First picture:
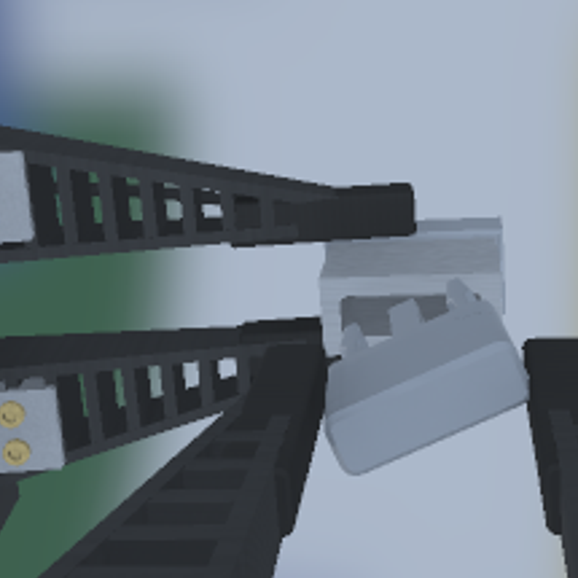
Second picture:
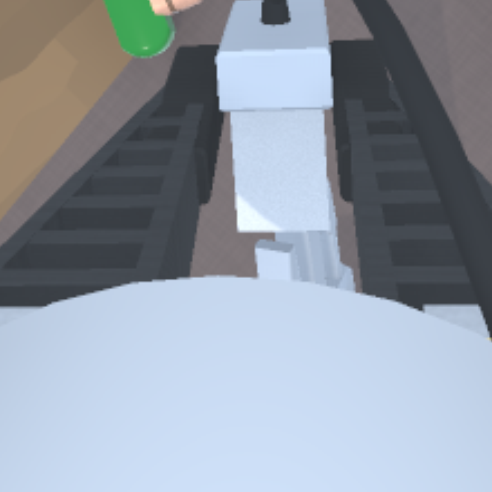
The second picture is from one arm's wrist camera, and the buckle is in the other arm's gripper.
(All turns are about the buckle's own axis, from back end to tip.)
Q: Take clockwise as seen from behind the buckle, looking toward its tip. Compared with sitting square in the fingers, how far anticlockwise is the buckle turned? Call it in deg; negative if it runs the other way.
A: 21
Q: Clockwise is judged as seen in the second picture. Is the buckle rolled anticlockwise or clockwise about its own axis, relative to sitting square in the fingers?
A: clockwise
